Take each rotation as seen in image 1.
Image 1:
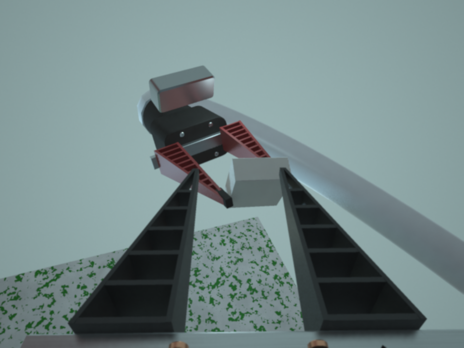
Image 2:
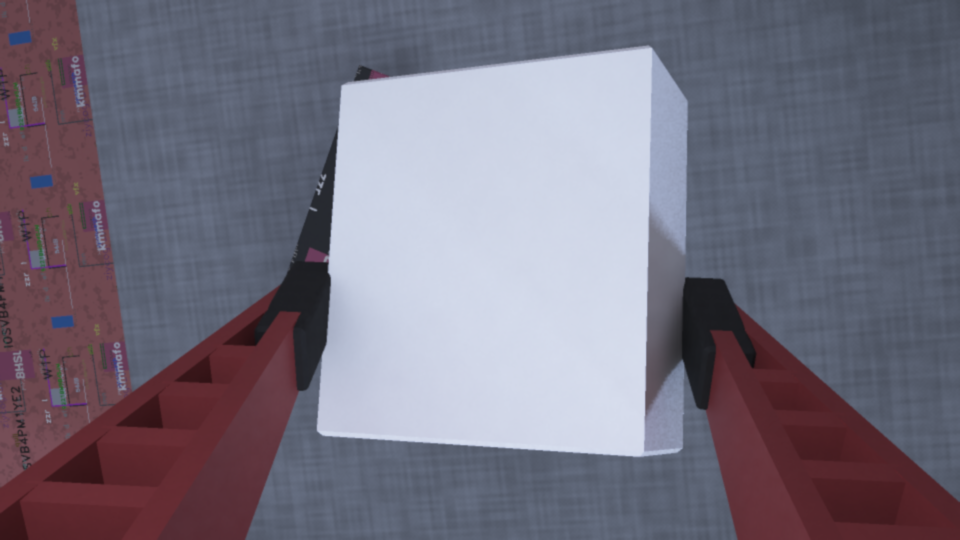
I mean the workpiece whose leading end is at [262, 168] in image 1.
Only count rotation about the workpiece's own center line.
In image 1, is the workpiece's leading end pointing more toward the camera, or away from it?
Toward
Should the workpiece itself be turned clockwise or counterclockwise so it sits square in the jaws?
Counterclockwise
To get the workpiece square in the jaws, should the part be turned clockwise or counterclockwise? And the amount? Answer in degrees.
Counterclockwise, 23 degrees
